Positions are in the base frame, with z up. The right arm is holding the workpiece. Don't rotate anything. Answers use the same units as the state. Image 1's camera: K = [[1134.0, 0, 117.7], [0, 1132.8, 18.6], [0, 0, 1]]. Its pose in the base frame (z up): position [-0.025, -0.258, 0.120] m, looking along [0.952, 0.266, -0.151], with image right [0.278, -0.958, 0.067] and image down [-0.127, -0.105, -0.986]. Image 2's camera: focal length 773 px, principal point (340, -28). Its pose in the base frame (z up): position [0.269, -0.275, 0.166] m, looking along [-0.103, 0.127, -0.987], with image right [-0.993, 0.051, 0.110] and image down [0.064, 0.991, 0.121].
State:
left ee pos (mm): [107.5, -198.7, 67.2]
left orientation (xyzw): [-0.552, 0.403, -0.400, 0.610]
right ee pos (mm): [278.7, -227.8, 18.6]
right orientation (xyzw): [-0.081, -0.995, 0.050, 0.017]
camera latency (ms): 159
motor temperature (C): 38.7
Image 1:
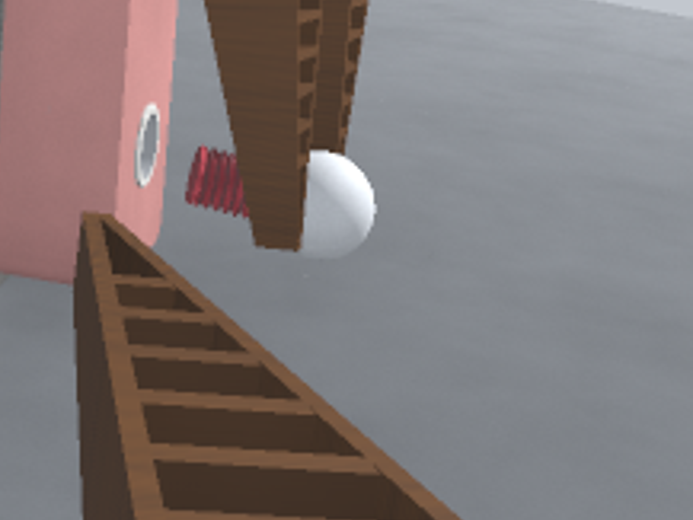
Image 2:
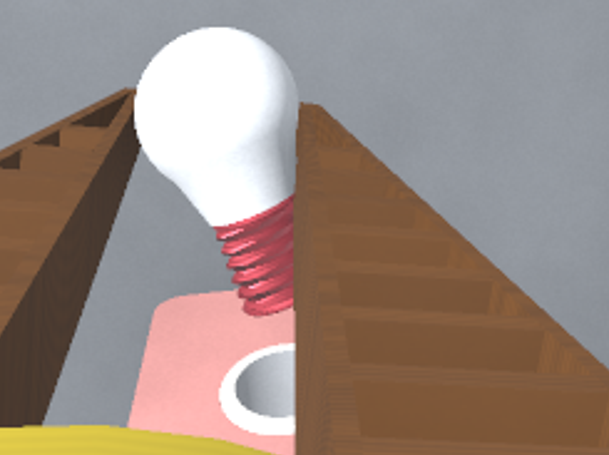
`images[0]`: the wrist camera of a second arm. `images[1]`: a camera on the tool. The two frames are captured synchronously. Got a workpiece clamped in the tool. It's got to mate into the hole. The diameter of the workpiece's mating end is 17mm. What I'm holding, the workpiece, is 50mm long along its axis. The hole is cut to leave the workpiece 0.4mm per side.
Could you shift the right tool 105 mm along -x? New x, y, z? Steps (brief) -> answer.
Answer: Now at [278.7, -227.8, 18.6]
Move by [-105.0, 0.0, 0.0]
x: 278.7 - 105.0 = 173.7
y: -227.8 + 0.0 = -227.8
z: 18.6 + 0.0 = 18.6
Final answer: [173.7, -227.8, 18.6]
